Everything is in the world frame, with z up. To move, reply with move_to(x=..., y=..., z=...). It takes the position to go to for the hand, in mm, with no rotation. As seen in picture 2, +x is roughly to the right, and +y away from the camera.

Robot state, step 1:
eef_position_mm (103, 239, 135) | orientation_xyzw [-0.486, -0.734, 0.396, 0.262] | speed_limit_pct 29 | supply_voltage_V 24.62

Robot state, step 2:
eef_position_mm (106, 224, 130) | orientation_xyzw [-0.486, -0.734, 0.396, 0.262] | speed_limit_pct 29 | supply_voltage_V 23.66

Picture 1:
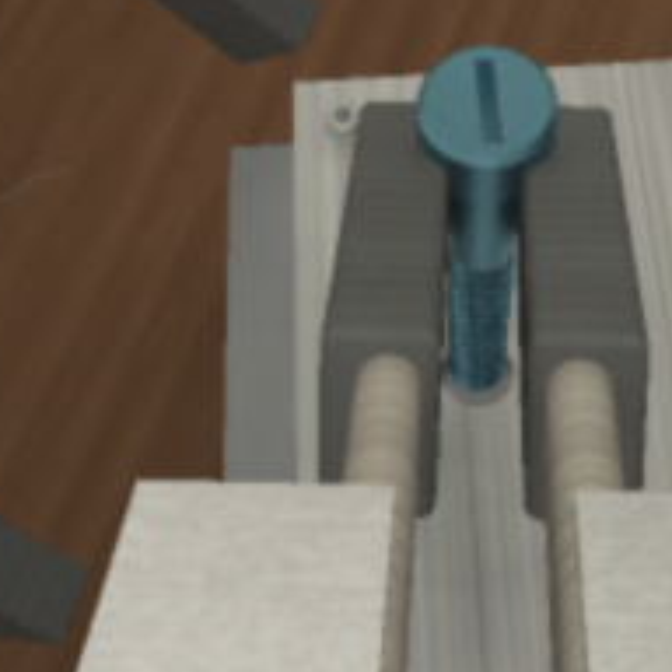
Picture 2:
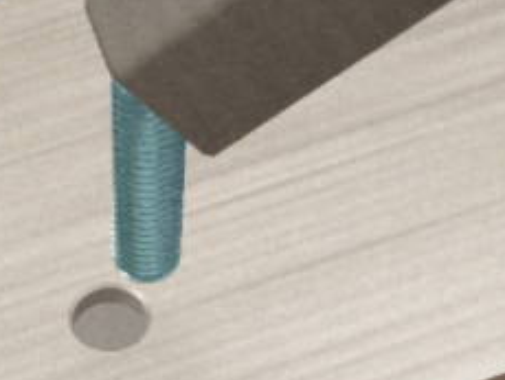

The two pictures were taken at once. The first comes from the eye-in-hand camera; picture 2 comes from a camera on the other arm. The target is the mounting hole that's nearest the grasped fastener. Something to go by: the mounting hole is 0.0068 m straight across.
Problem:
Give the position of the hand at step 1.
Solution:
(103, 239, 135)
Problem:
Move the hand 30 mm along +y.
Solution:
move_to(x=106, y=254, z=130)
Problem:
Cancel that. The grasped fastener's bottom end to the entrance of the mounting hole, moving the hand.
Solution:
move_to(x=103, y=223, z=122)
